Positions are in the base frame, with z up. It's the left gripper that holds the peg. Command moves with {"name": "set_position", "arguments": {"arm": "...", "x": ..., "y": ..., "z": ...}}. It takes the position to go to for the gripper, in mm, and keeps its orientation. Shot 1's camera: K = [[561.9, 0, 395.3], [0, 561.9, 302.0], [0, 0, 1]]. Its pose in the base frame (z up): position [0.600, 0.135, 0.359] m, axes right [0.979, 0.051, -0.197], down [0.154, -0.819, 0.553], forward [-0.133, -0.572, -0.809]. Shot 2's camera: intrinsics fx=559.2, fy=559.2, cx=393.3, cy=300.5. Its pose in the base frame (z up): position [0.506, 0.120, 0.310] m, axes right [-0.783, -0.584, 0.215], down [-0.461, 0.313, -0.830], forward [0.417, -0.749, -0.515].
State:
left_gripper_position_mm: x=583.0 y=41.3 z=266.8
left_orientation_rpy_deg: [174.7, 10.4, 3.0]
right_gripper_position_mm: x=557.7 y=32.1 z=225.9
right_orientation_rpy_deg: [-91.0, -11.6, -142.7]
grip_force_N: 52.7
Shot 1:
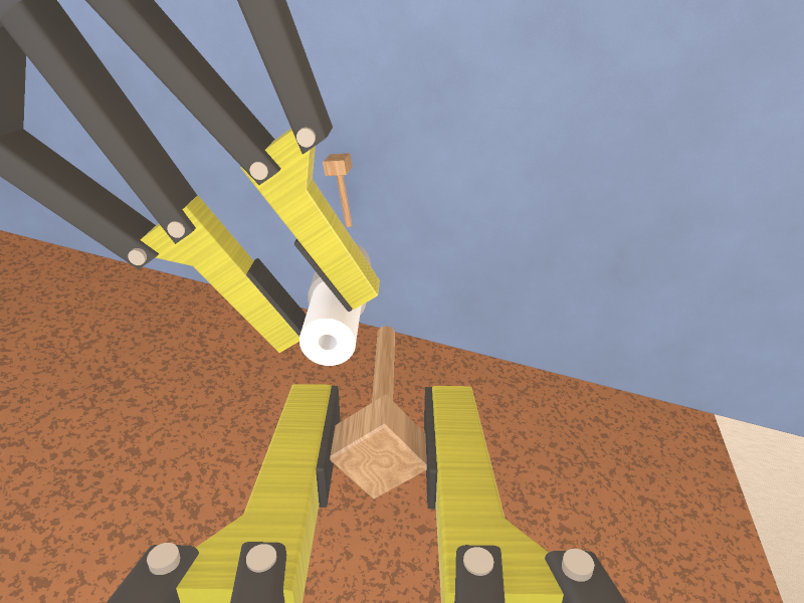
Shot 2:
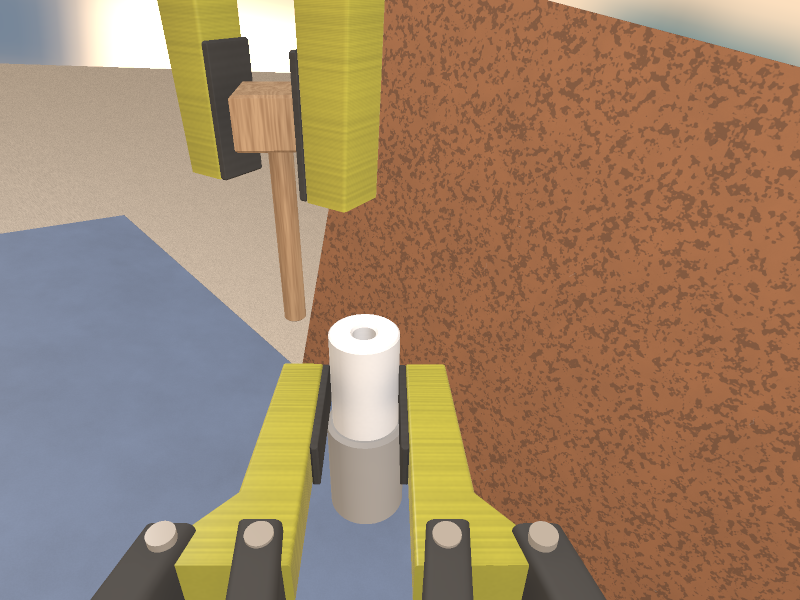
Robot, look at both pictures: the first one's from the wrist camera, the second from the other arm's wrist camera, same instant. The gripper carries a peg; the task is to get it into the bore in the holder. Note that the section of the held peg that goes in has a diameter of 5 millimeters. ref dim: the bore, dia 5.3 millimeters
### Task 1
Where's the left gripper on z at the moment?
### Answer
266.8
